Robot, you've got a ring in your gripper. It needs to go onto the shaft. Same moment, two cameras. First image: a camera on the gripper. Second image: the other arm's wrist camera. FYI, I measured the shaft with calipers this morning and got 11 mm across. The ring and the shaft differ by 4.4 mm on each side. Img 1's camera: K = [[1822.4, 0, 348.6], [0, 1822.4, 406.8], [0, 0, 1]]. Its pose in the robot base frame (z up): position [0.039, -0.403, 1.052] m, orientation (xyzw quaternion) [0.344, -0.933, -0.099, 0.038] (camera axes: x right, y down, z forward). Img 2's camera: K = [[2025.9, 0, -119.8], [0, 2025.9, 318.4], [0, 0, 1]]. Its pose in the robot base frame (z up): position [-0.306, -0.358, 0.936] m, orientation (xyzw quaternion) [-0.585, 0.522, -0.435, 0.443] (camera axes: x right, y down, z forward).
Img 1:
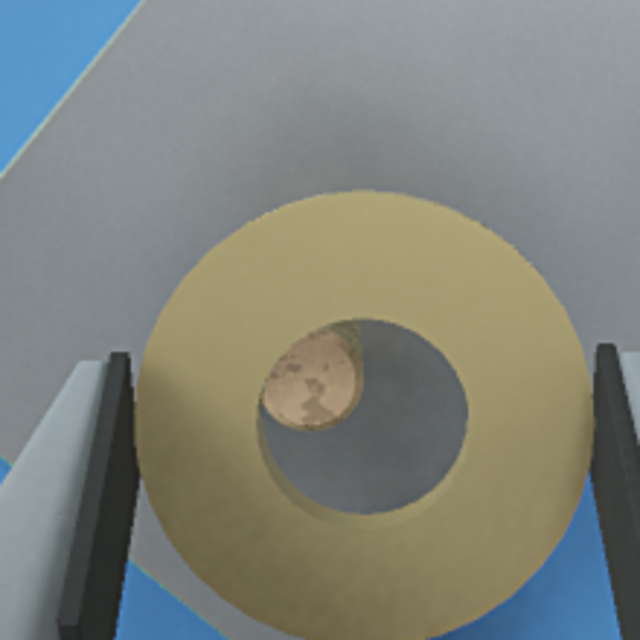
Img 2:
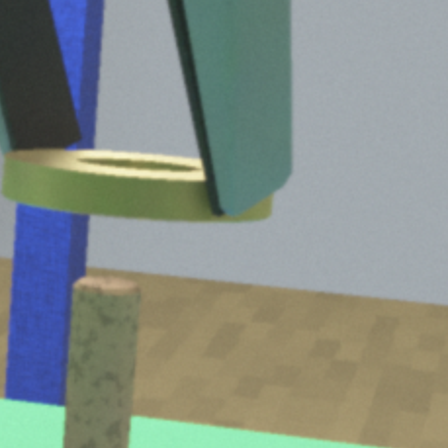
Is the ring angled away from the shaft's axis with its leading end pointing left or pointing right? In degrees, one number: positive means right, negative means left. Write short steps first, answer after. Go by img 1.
Leading end at (364, 413)
10 mm back along its center line: (362, 431)
If it were straight, that would be at (366, 437)
The difference has a component of 4.2 px left
At about 11.07 px/mm, that's 4.2 / 11.07 = 0.4 mm
Its back end leans asin(0.4 / 10) = 2° that way, so its leading end points right
Answer: 2
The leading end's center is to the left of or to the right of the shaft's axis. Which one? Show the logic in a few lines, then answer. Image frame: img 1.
Leading end at (364, 413), shaft at (310, 381)
Gap along the axis ≈ 13.8 mm
Pushed straight on, it lands at (363, 385)
Its miss has a component of 53.2 px right
Scale that way ≈ 9.7 px/mm
Offset = 53.2 / 9.7 = 5.5 mm
Answer: right
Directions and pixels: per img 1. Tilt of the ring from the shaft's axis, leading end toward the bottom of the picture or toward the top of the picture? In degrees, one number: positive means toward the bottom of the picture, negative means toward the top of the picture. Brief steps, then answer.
Leading end at (364, 413)
10 mm back along its center line: (362, 431)
If it were straight, that would be at (366, 437)
The difference has a component of 5.8 px toward the top of the picture
At about 10.78 px/mm, that's 5.8 / 10.78 = 0.5 mm
Its back end leans asin(0.5 / 10) = 3° that way, so its leading end points toward the bottom of the picture
Answer: 3
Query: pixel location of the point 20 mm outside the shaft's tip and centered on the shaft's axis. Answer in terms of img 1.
(306, 423)
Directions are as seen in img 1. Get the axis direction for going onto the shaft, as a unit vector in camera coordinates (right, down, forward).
[0.00, -0.21, 0.98]
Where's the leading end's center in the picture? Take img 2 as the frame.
(135, 204)
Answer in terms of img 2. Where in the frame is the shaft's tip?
(107, 282)
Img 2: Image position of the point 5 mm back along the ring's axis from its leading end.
(138, 173)
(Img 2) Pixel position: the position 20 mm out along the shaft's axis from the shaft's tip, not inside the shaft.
(116, 160)
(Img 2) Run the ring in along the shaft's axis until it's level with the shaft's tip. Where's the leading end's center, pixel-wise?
(128, 289)
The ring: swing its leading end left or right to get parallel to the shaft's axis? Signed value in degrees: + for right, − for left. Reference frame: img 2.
1
